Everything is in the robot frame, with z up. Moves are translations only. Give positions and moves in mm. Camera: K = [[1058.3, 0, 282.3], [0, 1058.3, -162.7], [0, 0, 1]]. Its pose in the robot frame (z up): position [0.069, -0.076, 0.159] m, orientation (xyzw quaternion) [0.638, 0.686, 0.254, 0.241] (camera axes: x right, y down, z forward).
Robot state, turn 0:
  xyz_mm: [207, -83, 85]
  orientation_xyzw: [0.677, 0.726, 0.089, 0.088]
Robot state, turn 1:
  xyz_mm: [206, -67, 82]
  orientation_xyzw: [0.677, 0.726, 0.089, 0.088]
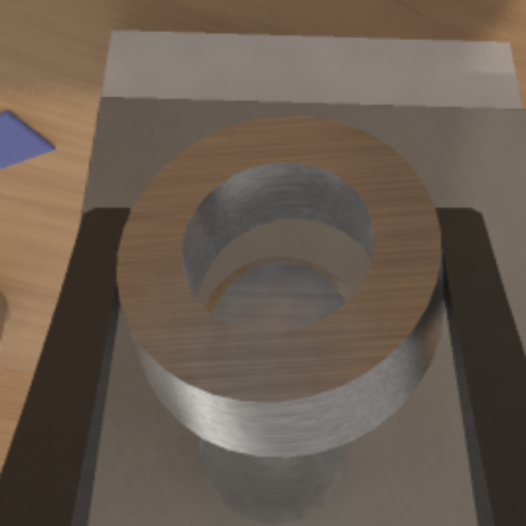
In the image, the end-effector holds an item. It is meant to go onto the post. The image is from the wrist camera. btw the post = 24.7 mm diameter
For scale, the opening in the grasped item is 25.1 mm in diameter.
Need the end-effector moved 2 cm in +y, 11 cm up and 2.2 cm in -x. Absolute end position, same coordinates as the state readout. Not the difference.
[184, -47, 192]

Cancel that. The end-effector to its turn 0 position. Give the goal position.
[207, -83, 85]

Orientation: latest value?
[0.677, 0.726, 0.089, 0.088]
